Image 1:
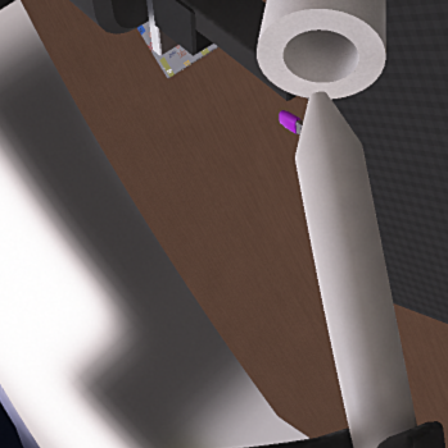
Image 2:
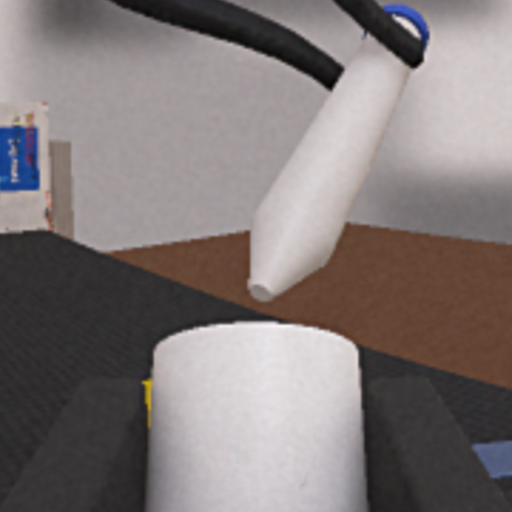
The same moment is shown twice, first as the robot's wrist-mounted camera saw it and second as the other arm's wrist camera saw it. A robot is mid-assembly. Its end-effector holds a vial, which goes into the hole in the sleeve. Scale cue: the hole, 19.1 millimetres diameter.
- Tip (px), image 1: [318, 94]
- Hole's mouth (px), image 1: [320, 57]
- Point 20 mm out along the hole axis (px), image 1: [315, 116]
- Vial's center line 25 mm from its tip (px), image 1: [336, 194]
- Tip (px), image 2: [260, 293]
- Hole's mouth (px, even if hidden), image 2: [256, 360]
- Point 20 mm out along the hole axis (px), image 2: [256, 252]
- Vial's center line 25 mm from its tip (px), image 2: [308, 205]
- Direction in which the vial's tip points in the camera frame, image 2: [-0.38, 0.49, -0.78]
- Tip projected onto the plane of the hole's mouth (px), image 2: [260, 360]
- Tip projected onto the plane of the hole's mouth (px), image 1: [321, 59]
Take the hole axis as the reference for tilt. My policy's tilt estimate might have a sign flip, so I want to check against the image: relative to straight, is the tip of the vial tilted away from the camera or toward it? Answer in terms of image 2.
The tip is tilted toward the camera.
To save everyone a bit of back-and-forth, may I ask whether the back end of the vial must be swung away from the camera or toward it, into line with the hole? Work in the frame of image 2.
Toward
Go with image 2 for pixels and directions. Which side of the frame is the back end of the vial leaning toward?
Right
